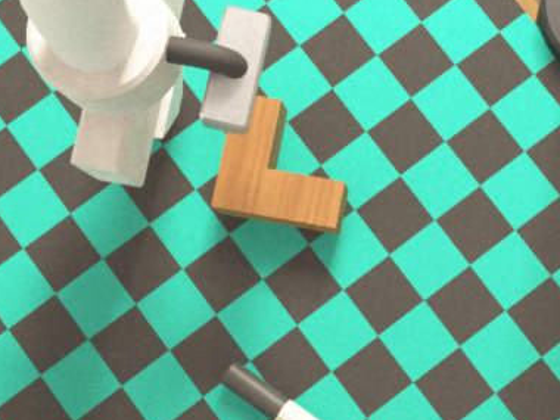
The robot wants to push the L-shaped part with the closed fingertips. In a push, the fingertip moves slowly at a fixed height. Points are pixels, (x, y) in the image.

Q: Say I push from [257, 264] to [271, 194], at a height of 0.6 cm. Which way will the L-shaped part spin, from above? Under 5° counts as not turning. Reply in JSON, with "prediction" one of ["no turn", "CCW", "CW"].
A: {"prediction": "no turn"}

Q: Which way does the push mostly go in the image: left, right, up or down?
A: up
